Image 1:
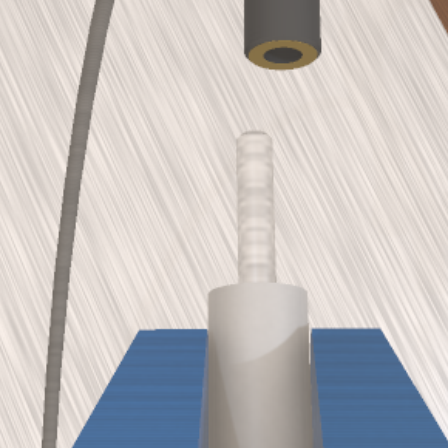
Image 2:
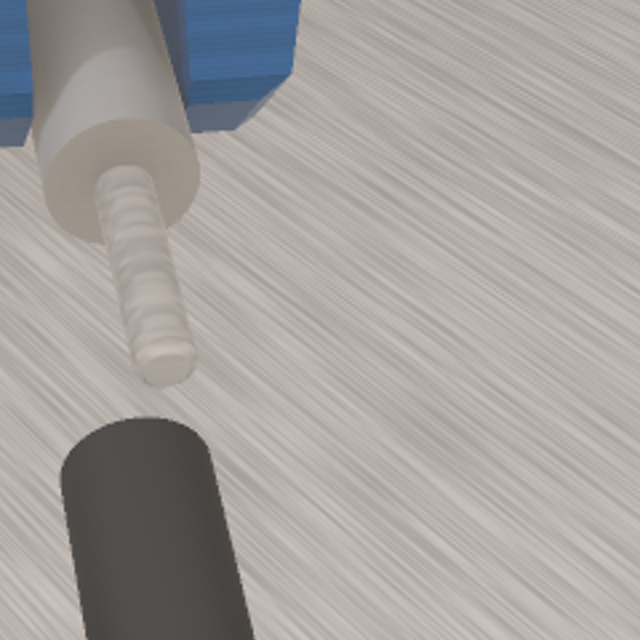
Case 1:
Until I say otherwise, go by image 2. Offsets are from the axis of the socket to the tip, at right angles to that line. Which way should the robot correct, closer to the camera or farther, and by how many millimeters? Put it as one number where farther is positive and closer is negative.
-1.8 mm
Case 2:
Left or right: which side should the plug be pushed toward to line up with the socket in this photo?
left
